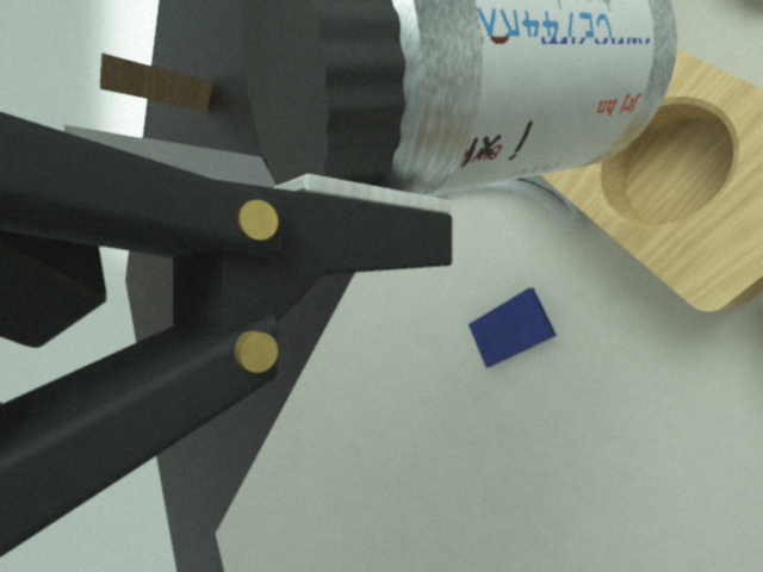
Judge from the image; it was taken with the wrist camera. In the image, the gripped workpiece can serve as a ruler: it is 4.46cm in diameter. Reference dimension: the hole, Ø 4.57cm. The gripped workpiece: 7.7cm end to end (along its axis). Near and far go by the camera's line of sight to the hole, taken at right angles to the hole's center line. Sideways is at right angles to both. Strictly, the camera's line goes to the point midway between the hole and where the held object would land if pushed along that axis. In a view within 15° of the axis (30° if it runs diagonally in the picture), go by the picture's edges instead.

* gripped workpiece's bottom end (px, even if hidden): (585, 72)
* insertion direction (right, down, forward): [0.79, -0.02, 0.61]
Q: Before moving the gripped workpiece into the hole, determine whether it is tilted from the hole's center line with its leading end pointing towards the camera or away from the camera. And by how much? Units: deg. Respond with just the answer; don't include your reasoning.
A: 1° towards
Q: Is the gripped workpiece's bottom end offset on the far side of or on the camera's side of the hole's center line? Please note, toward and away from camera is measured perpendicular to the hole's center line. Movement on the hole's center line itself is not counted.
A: camera's side
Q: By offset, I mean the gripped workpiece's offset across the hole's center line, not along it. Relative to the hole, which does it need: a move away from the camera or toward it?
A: away
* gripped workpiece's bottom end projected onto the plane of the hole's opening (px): (699, 135)
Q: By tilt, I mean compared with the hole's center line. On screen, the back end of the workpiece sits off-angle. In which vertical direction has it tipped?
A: Down
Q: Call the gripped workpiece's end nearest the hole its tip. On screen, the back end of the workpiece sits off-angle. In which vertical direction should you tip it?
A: Up
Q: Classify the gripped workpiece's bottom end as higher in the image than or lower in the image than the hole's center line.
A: higher
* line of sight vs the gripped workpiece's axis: 38°
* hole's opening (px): (657, 165)
